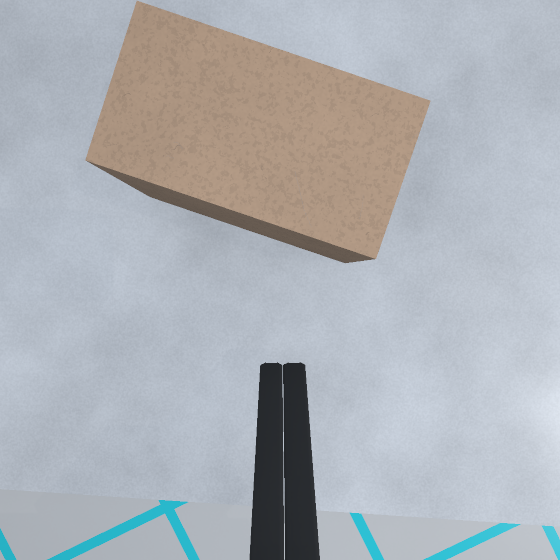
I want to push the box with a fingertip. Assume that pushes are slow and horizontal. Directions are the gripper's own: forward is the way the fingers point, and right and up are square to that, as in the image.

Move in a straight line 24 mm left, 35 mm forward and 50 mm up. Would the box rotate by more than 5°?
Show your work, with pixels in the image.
The push goes from (282, 377) to (202, 181).
In the image, it goes mostly up.
The center of mass is at (262, 158). Projected to the push's height, it's at (263, 165).
The push's line passes left of the center of mass.
Pushing up, left of the center of mass, turns it clockwise.
Answer: Yes.

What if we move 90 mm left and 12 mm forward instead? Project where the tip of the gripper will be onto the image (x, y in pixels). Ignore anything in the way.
(19, 351)

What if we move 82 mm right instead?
(546, 375)
